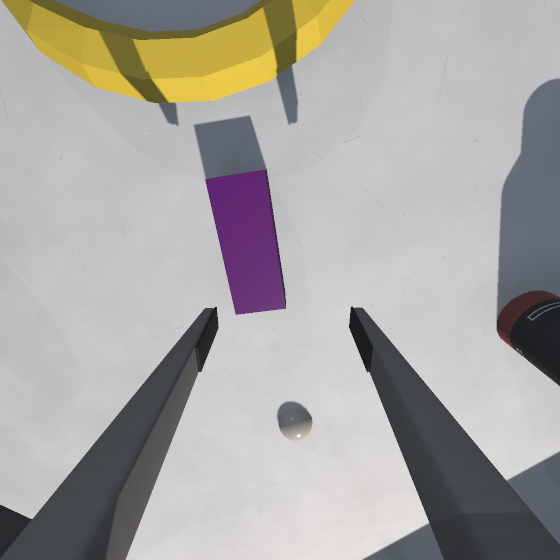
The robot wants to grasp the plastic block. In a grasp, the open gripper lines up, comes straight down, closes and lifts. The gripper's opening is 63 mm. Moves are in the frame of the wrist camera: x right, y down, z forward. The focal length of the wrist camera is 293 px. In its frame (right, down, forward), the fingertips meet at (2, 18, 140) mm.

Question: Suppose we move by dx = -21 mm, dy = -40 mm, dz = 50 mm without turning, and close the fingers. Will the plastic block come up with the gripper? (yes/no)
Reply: yes
